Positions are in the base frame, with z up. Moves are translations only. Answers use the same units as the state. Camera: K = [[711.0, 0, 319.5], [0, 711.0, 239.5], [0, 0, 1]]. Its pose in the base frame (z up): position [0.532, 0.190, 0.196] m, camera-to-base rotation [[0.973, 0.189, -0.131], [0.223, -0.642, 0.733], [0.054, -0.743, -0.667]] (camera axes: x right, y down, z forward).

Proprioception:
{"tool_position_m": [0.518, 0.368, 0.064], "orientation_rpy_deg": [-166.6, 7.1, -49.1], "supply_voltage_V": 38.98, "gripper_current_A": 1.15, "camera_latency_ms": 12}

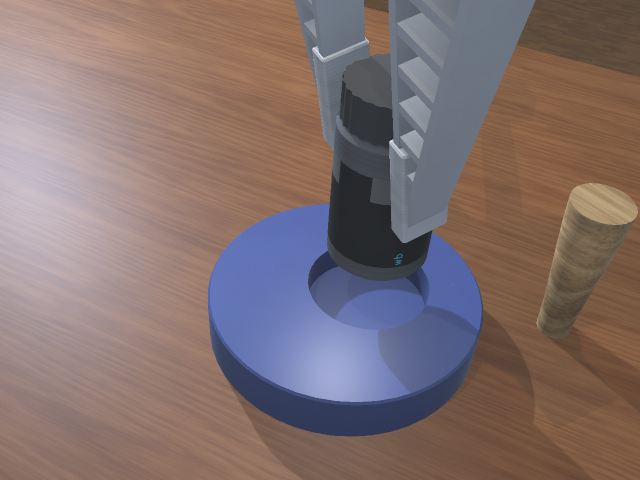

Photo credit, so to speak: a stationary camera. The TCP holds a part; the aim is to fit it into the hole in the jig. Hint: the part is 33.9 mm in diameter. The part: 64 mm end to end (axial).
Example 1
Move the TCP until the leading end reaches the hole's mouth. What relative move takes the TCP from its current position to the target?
[-0.001, 0.001, -0.017]
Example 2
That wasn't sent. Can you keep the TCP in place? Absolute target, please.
[0.518, 0.368, 0.064]
